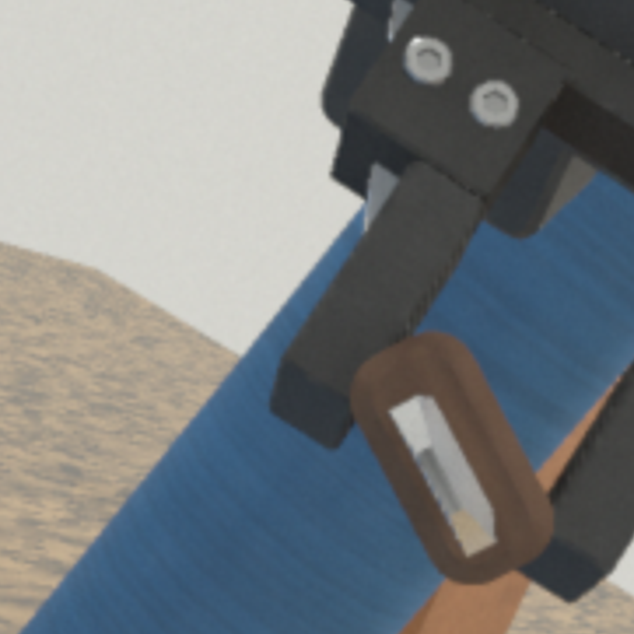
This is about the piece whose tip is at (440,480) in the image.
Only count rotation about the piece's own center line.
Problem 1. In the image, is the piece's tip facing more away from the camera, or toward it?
Toward
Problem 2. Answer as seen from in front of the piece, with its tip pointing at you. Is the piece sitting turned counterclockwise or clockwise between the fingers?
Clockwise
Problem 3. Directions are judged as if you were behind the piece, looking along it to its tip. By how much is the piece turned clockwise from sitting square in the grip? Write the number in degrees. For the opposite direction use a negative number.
-29
